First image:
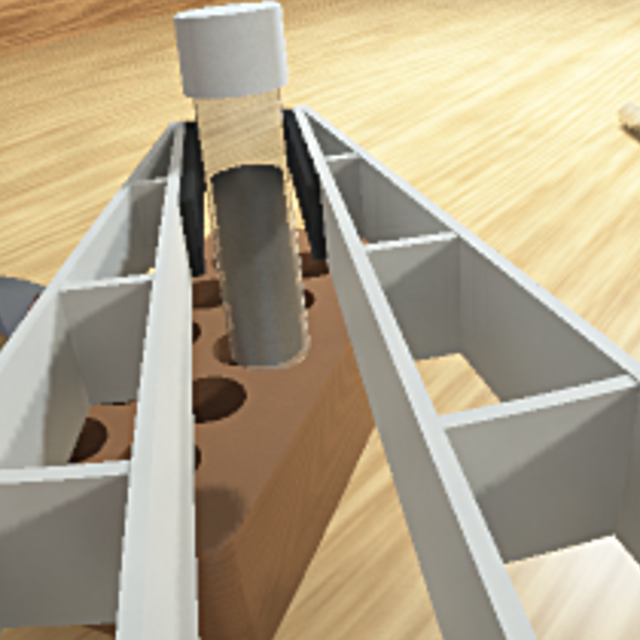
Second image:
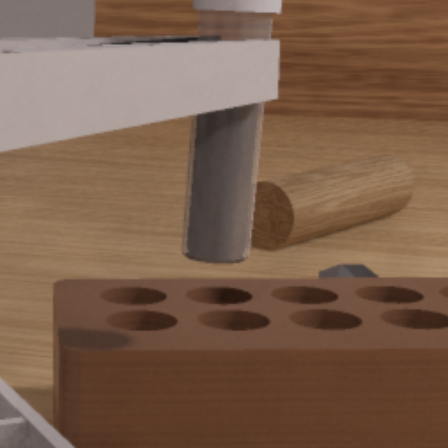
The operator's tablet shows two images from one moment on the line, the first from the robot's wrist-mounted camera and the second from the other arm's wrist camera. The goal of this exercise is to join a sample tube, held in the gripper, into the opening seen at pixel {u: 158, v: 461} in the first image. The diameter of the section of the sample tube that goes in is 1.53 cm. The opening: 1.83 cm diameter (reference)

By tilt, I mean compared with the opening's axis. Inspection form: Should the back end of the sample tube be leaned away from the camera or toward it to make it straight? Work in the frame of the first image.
The back end should be leaned 2° toward the camera.
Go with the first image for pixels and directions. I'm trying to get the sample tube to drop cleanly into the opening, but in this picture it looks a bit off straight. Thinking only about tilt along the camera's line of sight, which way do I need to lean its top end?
Toward the camera
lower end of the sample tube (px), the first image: (271, 353)
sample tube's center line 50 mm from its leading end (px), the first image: (237, 100)
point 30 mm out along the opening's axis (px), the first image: (127, 339)
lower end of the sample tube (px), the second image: (214, 257)
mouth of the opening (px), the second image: (141, 320)
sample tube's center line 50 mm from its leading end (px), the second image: (235, 23)
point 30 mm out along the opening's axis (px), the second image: (144, 200)
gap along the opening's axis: 21 mm
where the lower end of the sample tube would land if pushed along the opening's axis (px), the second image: (210, 347)
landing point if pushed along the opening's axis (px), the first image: (284, 439)
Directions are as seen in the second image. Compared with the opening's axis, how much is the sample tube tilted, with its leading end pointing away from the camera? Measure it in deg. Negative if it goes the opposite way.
-1
